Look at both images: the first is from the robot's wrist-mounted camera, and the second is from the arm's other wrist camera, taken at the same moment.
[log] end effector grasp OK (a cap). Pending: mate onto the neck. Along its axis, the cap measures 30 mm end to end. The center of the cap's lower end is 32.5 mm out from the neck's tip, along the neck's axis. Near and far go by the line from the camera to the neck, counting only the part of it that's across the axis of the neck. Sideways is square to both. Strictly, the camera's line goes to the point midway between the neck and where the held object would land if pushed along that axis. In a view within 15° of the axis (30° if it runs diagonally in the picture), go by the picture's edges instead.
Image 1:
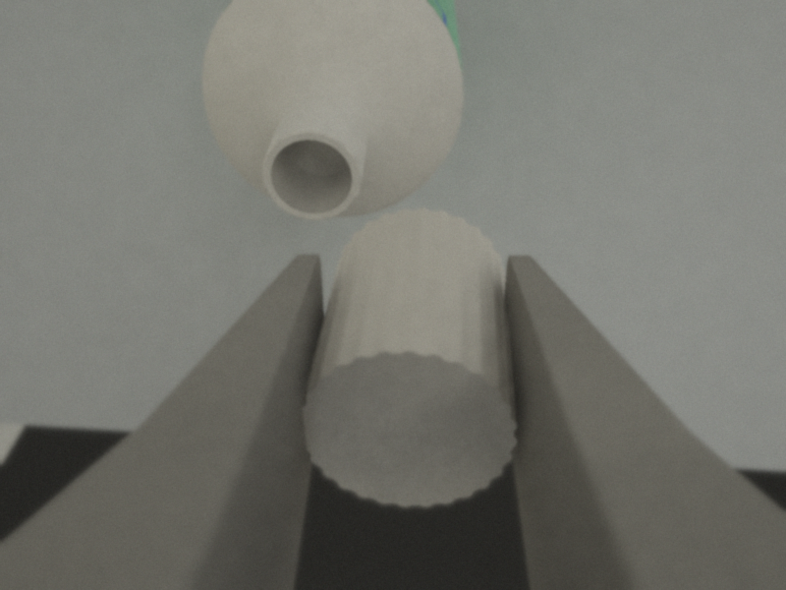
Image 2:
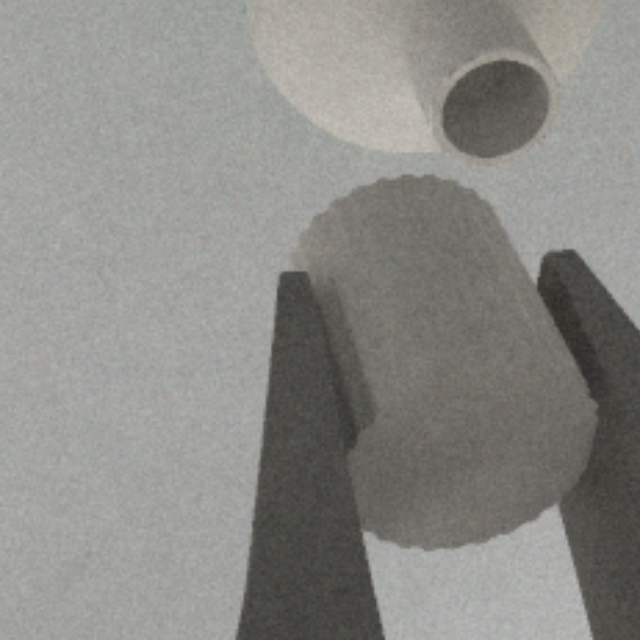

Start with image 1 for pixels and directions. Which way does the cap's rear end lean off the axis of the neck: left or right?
Left
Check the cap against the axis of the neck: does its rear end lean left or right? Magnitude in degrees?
Left, 3°
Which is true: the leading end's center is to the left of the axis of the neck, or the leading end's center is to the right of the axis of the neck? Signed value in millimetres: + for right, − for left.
+20
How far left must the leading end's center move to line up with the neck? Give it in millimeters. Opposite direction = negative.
+20
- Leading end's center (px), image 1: (420, 282)
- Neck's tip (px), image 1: (311, 177)
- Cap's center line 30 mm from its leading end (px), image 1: (407, 433)
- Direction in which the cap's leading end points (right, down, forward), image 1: [0.08, -0.57, 0.81]
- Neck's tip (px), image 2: (496, 109)
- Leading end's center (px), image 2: (396, 268)
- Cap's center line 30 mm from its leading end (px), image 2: (472, 459)
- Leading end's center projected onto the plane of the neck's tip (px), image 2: (347, 118)
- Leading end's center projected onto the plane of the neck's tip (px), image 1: (421, 180)
